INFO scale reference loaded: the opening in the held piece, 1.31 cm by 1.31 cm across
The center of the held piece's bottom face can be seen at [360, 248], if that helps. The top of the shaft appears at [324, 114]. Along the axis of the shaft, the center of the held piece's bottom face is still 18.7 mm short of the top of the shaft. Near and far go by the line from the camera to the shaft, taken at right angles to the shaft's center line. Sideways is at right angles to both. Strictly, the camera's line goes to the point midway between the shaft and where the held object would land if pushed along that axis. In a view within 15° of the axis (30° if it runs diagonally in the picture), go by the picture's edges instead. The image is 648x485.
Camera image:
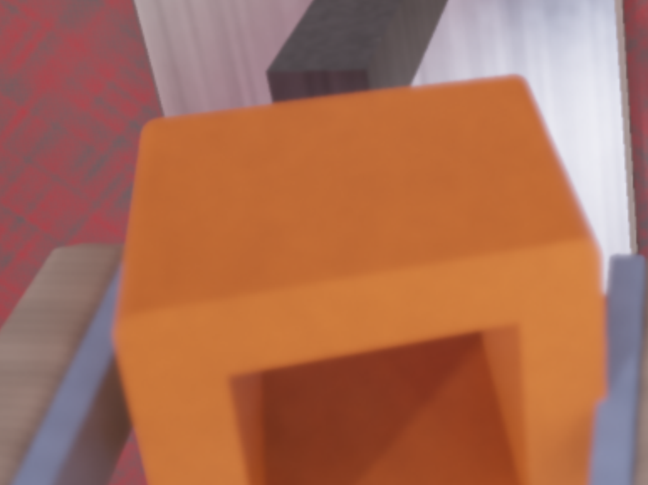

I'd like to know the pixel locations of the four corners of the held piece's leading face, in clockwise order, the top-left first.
[138, 118], [528, 69], [541, 355], [200, 420]
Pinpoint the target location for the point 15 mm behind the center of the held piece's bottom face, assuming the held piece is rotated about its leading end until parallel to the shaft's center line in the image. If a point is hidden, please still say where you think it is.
[286, 429]
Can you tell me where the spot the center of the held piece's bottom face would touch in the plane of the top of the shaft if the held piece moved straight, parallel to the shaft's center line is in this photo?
[423, 96]
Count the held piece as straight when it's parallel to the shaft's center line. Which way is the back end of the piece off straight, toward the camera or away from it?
Toward the camera, by 10°.
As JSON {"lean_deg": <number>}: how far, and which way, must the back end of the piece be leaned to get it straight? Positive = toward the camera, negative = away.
{"lean_deg": -10}
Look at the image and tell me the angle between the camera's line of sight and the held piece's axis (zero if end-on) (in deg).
34°
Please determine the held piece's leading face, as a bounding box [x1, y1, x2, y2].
[138, 69, 541, 420]
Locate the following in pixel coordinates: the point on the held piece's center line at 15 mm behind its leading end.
[385, 415]
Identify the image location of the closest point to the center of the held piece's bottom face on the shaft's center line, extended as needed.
[240, 269]
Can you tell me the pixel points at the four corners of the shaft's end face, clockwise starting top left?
[265, 71], [366, 69], [381, 155], [283, 157]
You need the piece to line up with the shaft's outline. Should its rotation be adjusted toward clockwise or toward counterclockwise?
It should be adjusted toward counterclockwise.
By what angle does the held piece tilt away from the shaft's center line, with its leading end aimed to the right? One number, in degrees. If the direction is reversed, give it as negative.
-16
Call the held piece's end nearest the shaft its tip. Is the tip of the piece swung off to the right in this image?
No.
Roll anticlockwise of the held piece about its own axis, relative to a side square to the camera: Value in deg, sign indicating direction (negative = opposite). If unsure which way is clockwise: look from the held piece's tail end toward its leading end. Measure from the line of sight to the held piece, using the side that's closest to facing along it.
-1
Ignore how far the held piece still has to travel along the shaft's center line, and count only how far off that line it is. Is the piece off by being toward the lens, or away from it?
Toward the lens, 4.9 mm.
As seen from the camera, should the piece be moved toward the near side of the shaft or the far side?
far
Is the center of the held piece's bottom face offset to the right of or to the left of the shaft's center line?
Right
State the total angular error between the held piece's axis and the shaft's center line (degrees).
18°
